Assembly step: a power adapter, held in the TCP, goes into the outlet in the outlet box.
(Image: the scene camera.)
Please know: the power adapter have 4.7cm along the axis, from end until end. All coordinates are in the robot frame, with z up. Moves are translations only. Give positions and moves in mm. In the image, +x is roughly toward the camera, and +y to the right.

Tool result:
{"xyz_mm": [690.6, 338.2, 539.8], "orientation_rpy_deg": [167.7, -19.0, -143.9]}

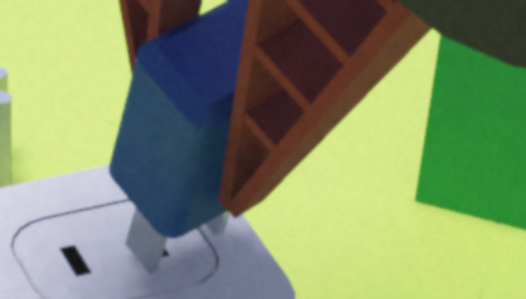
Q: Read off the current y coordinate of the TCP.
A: 338.2

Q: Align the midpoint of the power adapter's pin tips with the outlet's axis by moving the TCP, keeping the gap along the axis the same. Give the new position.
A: [691.1, 329.2, 539.8]
